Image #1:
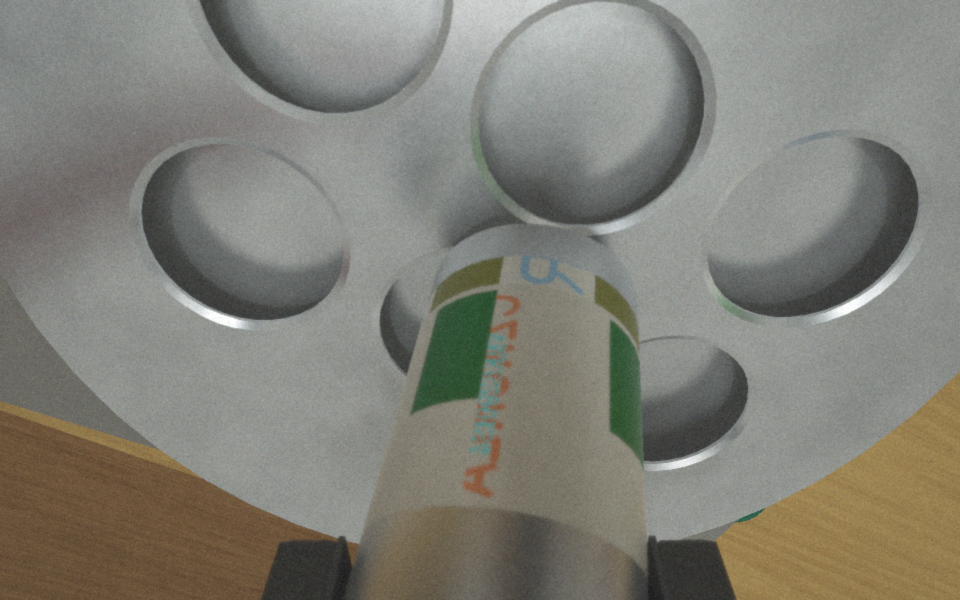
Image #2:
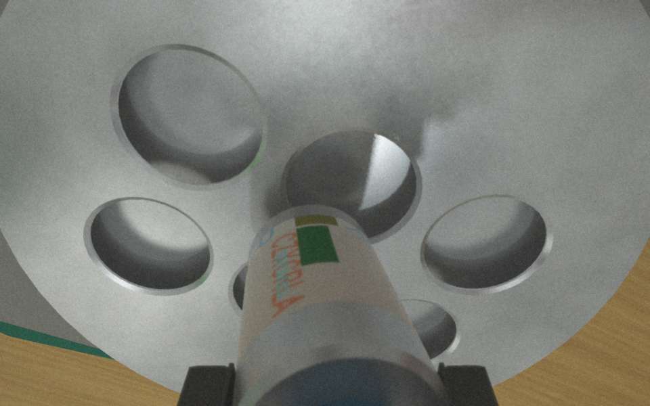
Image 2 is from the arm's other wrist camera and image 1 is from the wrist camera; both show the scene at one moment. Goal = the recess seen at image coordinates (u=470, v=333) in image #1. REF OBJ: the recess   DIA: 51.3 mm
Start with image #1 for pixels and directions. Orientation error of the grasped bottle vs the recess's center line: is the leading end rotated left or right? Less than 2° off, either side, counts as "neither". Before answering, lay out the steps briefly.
Leading end at (533, 296)
50 mm back along its center line: (510, 491)
If it were straight, that would be at (551, 456)
The difference has a component of 40.3 px left
At about 5.65 px/mm, that's 40.3 / 5.65 = 7.1 mm
Its back end leans asin(7.1 / 50) = 8° that way, so its leading end points right
Answer: right

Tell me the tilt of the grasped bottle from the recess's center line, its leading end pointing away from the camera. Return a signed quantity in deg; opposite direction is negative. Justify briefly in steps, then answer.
If it were straight, the grasped bottle would be seen about 33° from end-on
It's seen about 46° from end-on
Its back end leans 46 - 33 = 13° away from the camera, so its leading end points towards the camera
Answer: -13

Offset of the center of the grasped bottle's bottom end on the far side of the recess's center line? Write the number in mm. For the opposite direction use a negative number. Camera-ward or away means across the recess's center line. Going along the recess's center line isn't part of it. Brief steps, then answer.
Image #1: leading end at (533, 296), recess at (470, 333)
Image #2: leading end at (310, 260), recess at (351, 192)
Let g be the gap along the axis, d the offset away from image #1's camera, and s the offset to the right in image #1
s ≈ 16.5 mm
In image #1 it looks -9.4 mm out along the axis: 0.6 g + 0.8 d - 0.06 s = -9.4
In image #2 it looks 25.1 mm out along the axis: 0.53 g - 0.85 d - 0.05 s = 25.1
Solving: g = 14.6 mm, d = -21.4 mm
Answer: -21.4
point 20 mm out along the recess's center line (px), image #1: (468, 380)
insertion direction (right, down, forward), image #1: [0.01, -0.55, 0.83]
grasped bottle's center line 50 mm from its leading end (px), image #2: (326, 344)
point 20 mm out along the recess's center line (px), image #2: (353, 222)
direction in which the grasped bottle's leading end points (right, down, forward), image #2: [-0.12, -0.34, 0.93]
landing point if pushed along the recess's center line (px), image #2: (311, 236)
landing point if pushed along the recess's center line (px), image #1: (530, 265)

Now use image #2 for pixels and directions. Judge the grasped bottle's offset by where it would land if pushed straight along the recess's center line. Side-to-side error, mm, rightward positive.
-15.8 mm

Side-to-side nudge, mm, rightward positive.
15.8 mm
